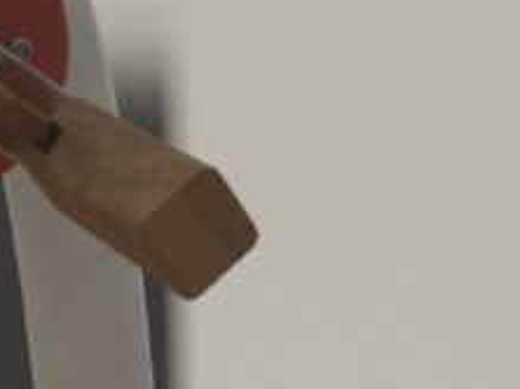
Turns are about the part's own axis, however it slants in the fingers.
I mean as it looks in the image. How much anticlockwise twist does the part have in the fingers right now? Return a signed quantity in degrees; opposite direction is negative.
-19
